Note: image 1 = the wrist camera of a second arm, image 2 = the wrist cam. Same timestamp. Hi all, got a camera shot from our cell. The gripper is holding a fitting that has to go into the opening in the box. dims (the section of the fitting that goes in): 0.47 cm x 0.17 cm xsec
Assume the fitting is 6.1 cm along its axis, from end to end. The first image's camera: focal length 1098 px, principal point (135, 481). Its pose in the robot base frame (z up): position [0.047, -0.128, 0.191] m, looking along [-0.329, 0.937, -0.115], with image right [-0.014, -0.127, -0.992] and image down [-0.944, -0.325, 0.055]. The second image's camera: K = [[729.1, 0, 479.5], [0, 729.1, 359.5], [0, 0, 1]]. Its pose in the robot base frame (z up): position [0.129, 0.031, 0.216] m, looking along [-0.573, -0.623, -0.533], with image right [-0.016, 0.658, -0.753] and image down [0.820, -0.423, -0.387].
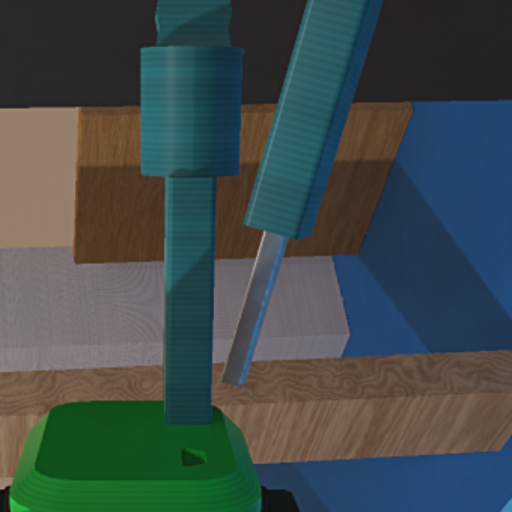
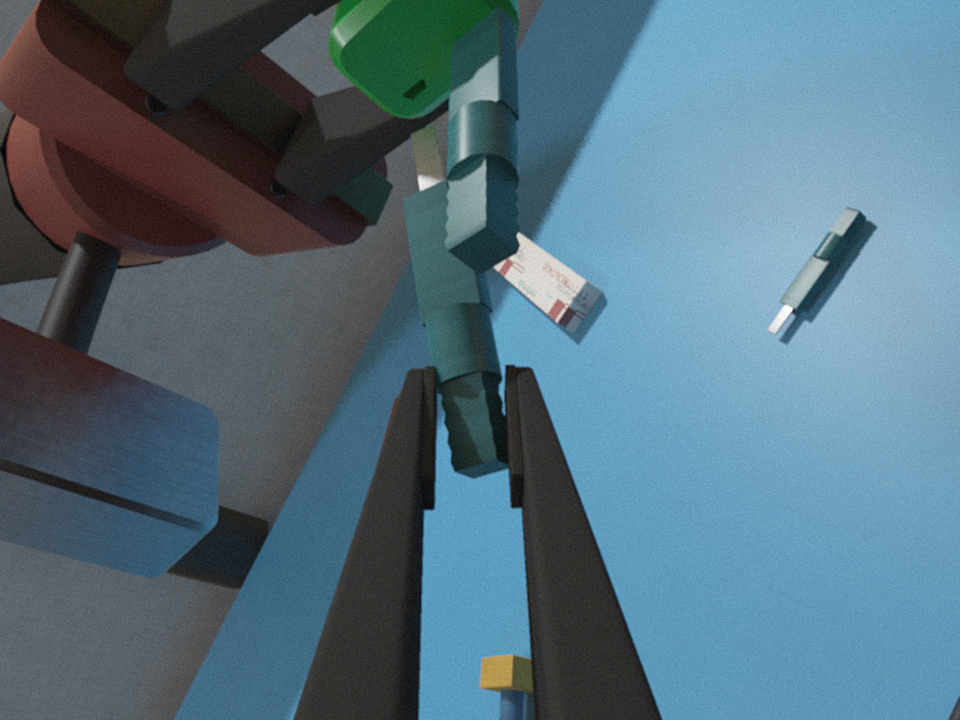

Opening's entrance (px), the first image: (193, 457)
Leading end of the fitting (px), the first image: (233, 380)
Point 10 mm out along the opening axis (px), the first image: (195, 347)
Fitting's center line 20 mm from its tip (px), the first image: (303, 146)
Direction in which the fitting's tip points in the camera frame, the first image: [-0.25, 0.92, 0.31]
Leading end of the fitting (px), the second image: (424, 131)
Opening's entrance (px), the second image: (416, 90)
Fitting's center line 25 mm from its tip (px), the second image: (446, 254)
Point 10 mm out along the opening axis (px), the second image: (413, 127)
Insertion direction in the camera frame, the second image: [0.00, -0.83, 0.56]
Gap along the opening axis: 7.2 mm
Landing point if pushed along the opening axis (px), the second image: (426, 105)
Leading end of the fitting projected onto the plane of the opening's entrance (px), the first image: (231, 460)
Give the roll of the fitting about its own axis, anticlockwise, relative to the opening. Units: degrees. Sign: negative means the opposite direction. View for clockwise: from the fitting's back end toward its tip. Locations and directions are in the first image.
-15.6
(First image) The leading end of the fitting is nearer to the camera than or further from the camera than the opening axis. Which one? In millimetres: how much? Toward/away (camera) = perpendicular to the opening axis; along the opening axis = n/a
0.6 mm nearer
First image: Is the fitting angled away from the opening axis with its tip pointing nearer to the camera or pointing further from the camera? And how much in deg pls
1.5° nearer
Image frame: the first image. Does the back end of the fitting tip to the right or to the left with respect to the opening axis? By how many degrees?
14.7° right
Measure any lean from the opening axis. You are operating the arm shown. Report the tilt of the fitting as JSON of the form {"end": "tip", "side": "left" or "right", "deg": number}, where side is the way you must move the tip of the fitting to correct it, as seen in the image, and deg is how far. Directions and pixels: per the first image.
{"end": "tip", "side": "right", "deg": 14.7}
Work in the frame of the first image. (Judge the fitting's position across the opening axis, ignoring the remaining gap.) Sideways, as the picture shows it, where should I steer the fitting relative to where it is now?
Further left
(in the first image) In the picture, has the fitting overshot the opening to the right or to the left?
It has overshot to the right.
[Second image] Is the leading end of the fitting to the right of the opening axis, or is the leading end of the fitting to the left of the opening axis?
Right
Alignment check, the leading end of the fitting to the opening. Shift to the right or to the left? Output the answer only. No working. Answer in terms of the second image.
Left
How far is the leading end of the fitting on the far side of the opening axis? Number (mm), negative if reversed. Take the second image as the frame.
2.8
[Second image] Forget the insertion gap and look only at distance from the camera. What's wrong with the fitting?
Too far from the camera.
